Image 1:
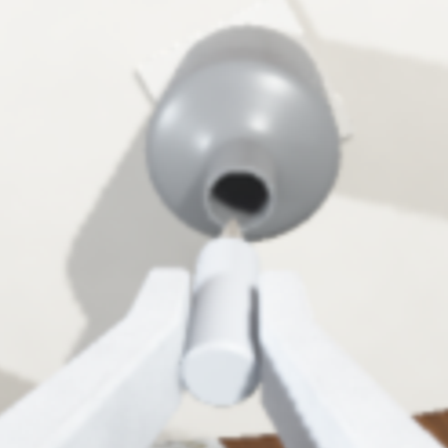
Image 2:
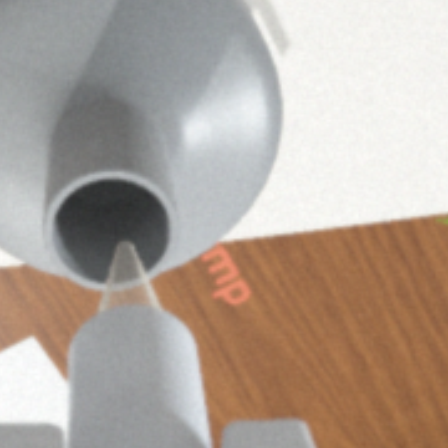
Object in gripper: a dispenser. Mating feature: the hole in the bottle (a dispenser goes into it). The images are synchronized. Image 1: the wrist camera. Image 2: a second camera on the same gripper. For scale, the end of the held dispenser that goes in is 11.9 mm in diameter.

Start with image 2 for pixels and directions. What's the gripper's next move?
Move the dispenser 3.0 mm to the far side. Then slide it straight in.

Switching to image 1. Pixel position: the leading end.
[232, 222]

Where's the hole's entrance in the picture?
[239, 199]

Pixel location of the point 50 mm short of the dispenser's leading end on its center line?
[226, 299]

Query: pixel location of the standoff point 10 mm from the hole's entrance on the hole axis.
[238, 211]

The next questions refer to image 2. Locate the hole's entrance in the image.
[111, 232]

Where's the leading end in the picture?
[125, 248]

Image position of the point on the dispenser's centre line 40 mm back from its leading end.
[135, 403]

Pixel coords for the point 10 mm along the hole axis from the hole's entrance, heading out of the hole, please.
[113, 262]

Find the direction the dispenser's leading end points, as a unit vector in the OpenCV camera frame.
[0.00, -0.40, 0.92]

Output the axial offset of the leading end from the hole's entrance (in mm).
11.3 mm

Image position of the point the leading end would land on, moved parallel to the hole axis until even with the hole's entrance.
[122, 214]

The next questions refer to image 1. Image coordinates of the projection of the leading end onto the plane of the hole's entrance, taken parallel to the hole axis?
[233, 209]

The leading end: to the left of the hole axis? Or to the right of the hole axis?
Left
